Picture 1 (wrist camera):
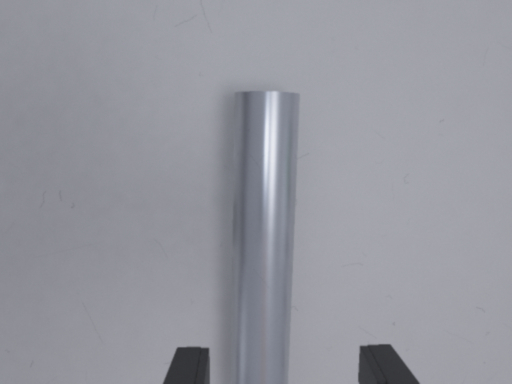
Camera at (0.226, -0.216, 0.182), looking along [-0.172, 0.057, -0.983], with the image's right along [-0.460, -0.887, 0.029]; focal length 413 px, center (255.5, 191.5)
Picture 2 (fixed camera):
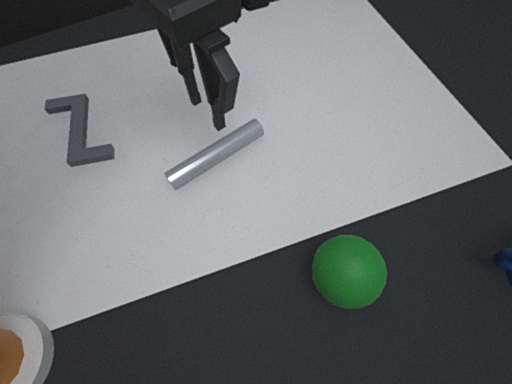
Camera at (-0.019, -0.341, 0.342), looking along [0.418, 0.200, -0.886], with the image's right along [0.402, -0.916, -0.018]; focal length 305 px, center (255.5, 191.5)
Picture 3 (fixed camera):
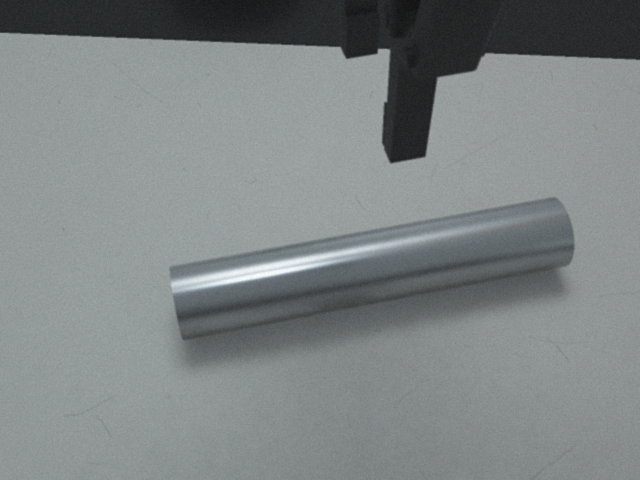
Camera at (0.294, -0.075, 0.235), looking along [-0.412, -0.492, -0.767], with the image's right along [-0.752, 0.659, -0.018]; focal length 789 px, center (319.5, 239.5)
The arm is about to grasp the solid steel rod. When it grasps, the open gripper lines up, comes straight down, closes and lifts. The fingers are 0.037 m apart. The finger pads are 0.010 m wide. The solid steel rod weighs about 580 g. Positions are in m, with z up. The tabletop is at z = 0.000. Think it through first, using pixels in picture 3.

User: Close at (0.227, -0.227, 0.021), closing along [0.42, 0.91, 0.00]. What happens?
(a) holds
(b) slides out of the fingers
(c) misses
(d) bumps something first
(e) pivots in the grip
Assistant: Open fingertips: (174, 247) and (193, 332)
Their height above the table: 0.021 m
Way in: clear.
The fingers overlap it by 0.005 m from their tips.
They meet a corner or a slope.
That's too steep for friction to hold.
Answer: b
